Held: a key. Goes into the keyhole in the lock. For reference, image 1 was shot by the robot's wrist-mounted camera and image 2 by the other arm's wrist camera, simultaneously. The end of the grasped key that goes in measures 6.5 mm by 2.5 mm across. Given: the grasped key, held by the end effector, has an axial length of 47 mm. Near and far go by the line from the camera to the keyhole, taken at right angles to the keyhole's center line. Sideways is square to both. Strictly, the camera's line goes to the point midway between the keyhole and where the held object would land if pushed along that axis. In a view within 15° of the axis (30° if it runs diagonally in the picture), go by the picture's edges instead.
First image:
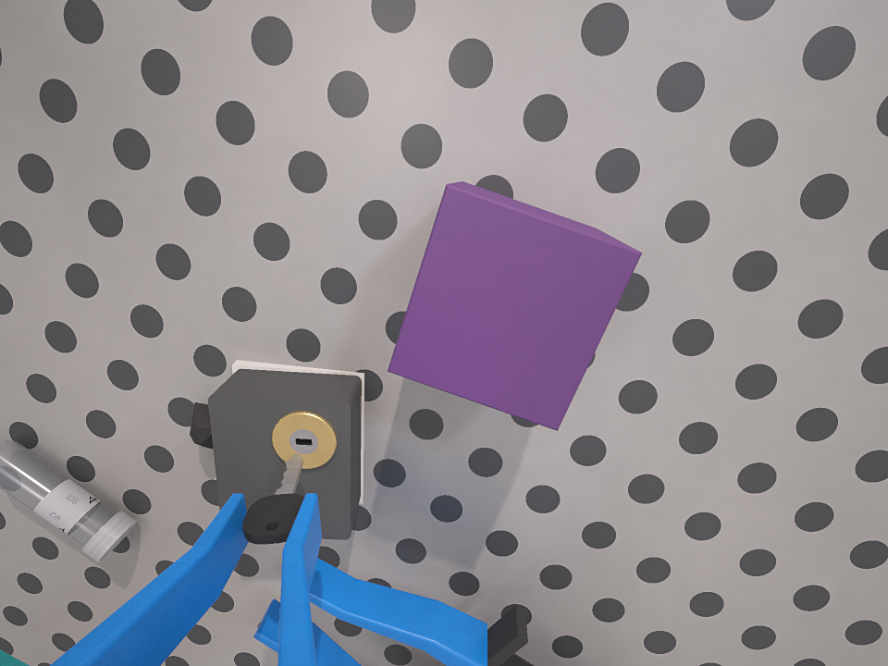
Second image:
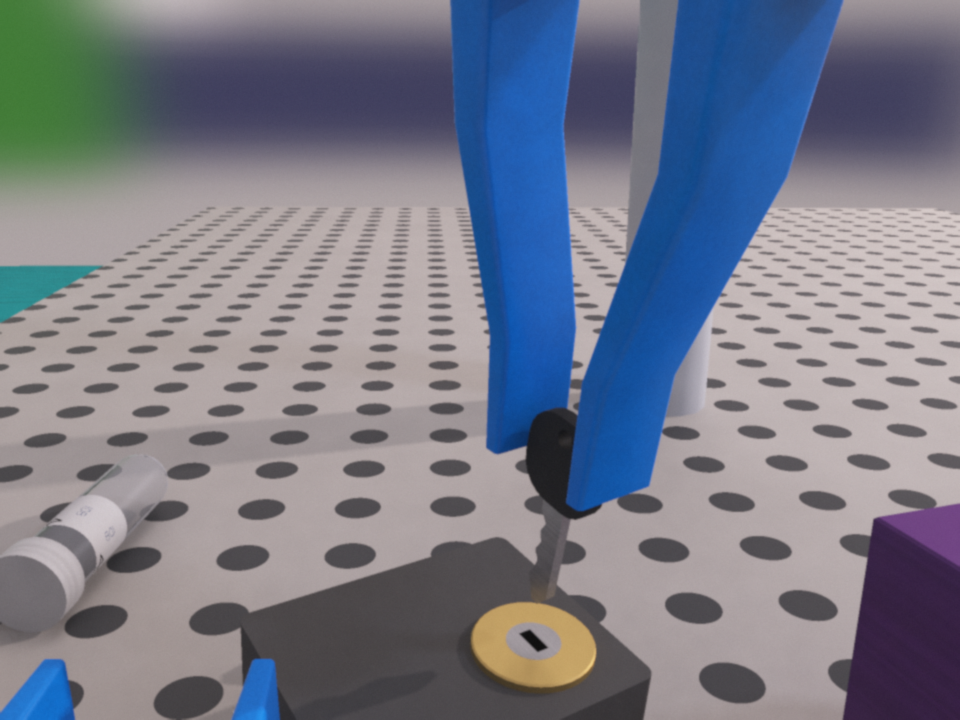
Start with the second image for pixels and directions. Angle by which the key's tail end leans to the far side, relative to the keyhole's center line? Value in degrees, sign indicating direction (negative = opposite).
-5.0
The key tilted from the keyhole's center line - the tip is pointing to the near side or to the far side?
far side
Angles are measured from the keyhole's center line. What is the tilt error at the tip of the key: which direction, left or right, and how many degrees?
Left, 3.9°
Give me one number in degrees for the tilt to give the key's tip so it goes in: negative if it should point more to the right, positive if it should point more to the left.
-3.9°
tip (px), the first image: (296, 456)
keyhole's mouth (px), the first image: (303, 441)
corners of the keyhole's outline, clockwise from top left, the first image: (295, 438), (311, 439), (312, 445), (295, 444)
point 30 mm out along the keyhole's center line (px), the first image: (281, 484)
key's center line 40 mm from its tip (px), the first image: (274, 525)
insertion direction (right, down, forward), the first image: [0.00, -0.32, 0.95]
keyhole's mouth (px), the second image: (533, 640)
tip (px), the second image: (538, 599)
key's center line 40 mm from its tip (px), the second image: (569, 447)
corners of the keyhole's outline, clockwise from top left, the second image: (518, 633), (529, 629), (548, 648), (537, 652)
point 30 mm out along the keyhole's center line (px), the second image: (546, 526)
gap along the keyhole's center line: 11 mm
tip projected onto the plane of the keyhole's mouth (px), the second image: (533, 640)
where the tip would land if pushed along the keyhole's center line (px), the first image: (303, 442)
